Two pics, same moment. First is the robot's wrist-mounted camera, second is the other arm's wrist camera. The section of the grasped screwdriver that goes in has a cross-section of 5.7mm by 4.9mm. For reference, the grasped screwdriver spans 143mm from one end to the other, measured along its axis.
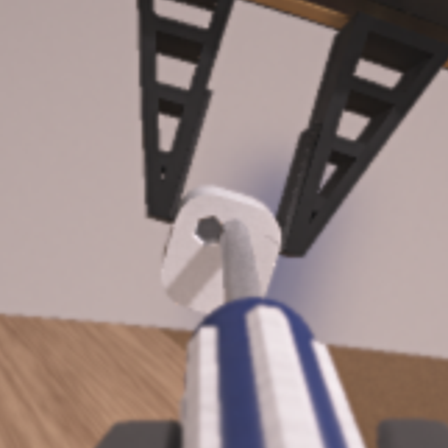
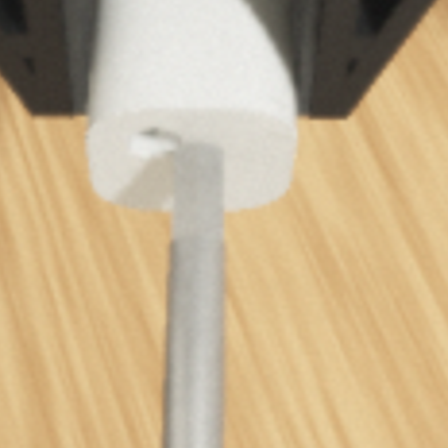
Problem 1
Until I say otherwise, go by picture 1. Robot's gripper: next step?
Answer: Swing the grasped screwdriver's rear end 2.5° toward the top of the picture, pivoting on its tip. Shift the grasped screwdriver 5 mm to the left. Then guide it straight in.
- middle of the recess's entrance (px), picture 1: (209, 231)
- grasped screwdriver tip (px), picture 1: (233, 231)
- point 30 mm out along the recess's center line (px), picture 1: (215, 258)
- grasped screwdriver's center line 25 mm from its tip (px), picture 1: (238, 260)
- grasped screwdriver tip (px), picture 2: (199, 151)
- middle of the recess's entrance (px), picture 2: (155, 143)
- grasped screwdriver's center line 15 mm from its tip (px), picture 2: (196, 296)
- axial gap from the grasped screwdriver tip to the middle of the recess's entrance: 2 mm
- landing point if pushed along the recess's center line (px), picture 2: (199, 136)
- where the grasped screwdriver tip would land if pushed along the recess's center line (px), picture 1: (233, 230)
